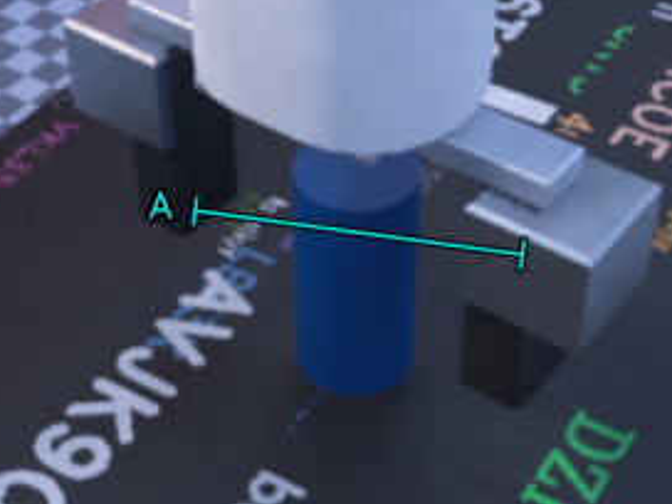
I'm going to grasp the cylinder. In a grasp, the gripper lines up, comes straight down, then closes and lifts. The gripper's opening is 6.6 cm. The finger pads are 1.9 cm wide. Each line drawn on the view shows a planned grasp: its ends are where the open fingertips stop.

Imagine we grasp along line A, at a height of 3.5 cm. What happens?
It's held firmly, and lifts cleanly.
